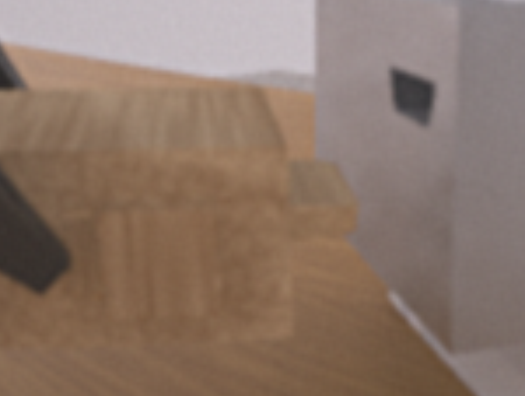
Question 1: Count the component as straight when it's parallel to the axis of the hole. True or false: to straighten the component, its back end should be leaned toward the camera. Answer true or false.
true
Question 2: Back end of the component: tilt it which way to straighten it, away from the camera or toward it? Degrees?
Toward the camera, 4°
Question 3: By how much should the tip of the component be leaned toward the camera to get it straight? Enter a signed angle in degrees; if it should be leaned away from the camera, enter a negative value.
-4°
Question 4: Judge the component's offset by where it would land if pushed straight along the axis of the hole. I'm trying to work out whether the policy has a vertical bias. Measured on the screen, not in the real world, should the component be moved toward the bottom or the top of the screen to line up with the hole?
Top
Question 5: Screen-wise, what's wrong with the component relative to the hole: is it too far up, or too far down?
It's too far down on the screen.
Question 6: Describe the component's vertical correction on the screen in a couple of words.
Move it up
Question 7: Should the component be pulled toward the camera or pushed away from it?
pulled
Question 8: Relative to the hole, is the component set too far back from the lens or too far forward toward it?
Too far back from the lens, 3 mm.
